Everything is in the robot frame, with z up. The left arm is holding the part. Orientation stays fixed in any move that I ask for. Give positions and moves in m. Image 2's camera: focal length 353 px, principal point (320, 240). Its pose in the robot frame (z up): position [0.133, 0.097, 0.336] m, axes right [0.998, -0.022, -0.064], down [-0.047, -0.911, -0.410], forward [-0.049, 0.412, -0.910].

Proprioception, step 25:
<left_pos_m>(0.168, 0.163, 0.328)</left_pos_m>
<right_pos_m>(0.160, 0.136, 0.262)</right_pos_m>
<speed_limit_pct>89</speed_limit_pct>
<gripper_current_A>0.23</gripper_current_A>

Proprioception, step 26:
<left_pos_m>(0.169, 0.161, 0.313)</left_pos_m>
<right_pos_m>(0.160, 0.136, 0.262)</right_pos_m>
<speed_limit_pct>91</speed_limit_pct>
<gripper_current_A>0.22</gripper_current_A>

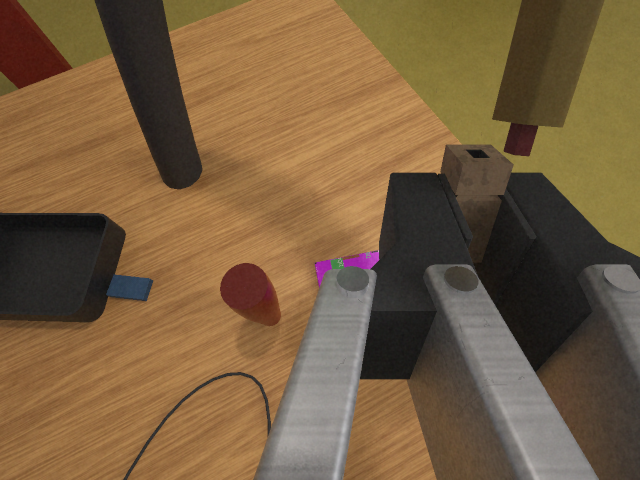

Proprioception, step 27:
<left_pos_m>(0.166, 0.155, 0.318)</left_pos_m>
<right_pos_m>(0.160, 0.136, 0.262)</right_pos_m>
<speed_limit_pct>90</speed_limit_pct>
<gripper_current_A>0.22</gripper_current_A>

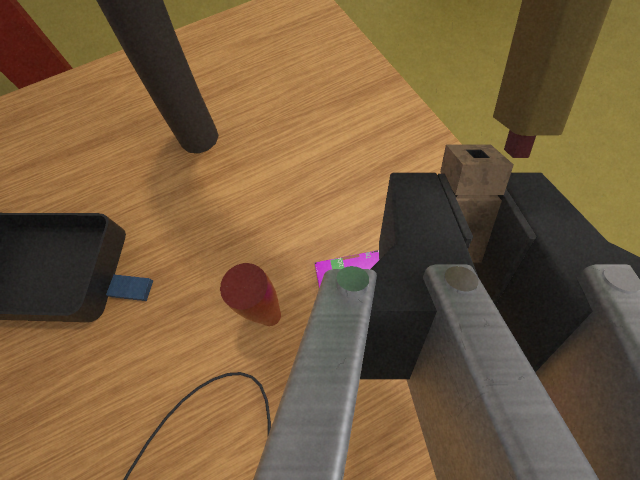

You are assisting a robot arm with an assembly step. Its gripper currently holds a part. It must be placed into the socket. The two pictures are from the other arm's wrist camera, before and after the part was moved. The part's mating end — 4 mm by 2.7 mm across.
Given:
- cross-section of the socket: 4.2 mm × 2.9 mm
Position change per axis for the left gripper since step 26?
(-0.003, -0.006, 0.005)
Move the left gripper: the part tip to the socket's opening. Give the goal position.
(0.162, 0.159, 0.313)
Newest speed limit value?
90%
